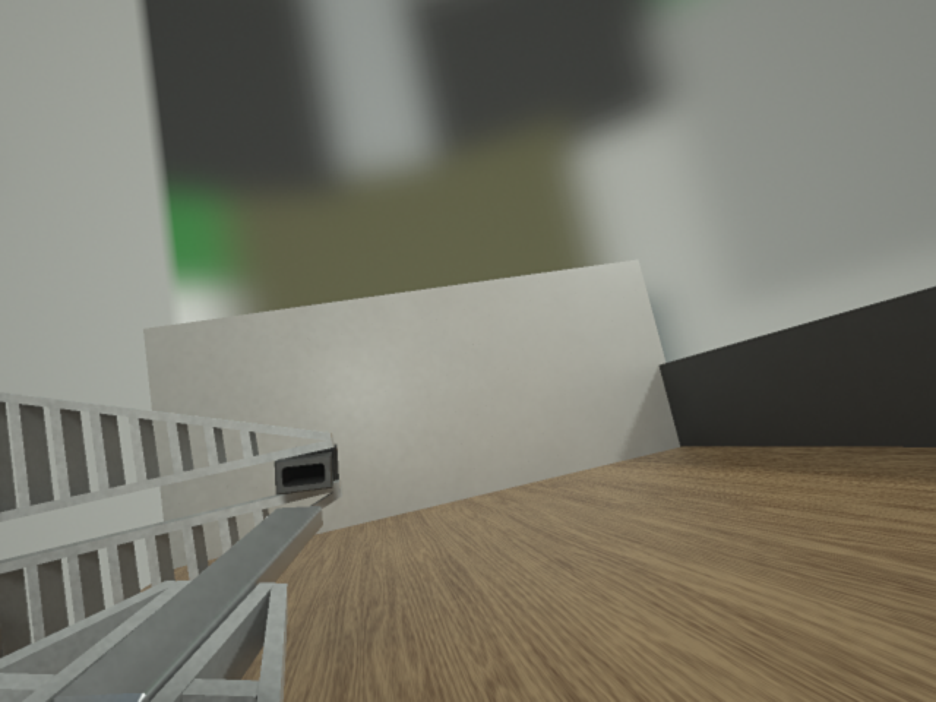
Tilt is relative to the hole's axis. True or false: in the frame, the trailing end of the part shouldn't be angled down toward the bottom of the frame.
True
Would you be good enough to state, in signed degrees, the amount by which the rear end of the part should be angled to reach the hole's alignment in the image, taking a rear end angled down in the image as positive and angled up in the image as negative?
-11.1°
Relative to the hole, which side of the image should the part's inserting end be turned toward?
Left
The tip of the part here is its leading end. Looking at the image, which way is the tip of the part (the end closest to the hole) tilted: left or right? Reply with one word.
right
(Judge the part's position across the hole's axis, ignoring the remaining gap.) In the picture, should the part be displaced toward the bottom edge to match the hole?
No
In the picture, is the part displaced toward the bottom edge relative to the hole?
Yes
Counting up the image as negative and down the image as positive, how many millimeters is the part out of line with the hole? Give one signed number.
+7 mm
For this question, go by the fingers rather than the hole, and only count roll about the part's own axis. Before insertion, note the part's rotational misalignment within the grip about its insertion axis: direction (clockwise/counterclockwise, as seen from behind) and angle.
Counterclockwise, 4.3°
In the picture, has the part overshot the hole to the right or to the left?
It has overshot to the right.
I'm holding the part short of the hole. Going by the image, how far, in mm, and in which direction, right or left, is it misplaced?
1 mm, right
